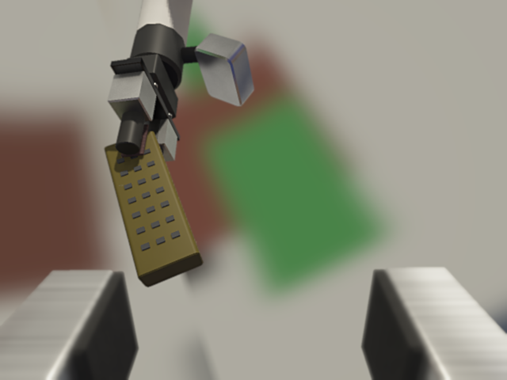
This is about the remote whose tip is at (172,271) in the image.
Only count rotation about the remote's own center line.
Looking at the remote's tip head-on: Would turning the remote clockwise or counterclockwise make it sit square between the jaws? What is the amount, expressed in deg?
6° counterclockwise
